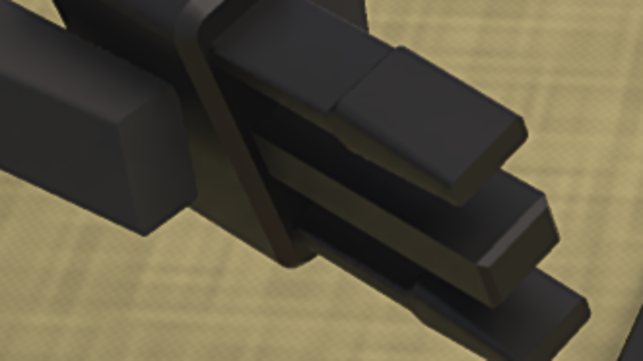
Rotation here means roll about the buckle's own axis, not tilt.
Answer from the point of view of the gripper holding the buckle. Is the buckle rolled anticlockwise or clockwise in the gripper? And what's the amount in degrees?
clockwise, 13°
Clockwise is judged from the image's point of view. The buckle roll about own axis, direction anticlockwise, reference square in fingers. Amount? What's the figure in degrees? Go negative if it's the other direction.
13
